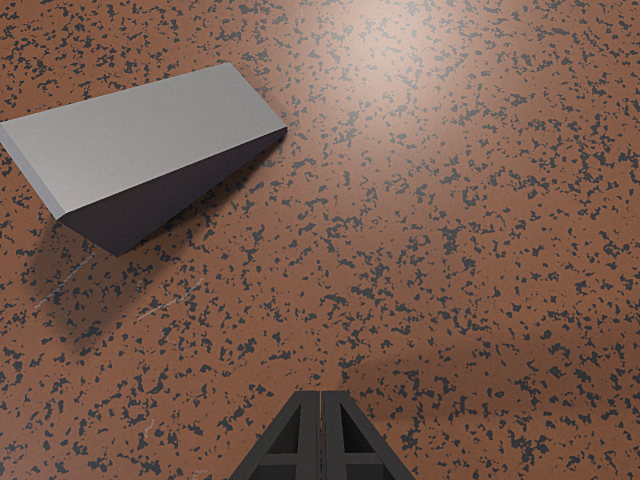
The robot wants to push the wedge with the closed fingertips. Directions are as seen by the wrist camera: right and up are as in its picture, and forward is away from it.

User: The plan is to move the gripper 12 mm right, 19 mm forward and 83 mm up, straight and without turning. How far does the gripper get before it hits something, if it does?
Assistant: All the way
